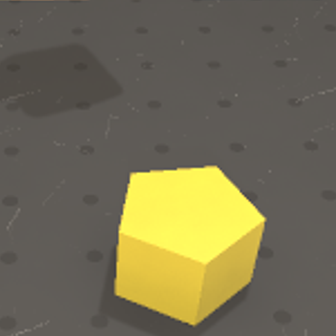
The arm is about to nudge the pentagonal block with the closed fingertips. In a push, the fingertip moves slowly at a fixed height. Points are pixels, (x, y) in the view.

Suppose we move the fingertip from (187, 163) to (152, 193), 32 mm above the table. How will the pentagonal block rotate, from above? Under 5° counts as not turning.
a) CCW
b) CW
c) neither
a
